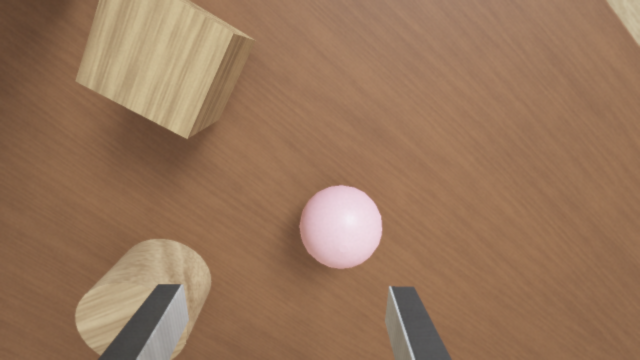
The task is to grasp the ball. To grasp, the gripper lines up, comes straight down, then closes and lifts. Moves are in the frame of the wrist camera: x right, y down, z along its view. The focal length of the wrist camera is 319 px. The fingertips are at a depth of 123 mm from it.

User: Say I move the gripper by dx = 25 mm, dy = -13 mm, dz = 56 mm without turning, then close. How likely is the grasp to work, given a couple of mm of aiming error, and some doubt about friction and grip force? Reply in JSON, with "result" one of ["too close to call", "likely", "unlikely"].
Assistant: {"result": "unlikely"}

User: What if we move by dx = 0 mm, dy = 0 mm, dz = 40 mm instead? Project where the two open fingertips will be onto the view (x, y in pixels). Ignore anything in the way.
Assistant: [219, 271] and [370, 273]

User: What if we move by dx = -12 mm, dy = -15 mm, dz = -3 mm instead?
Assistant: [151, 266] and [357, 268]

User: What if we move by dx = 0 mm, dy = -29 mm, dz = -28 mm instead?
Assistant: [146, 240] and [405, 243]

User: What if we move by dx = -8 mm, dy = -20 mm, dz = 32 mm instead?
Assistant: [198, 234] and [357, 236]

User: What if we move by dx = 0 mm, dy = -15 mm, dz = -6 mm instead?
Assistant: [179, 267] and [390, 269]

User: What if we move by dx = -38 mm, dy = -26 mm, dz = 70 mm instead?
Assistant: [171, 214] and [299, 215]

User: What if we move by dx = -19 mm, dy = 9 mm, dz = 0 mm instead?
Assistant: [136, 324] and [336, 326]
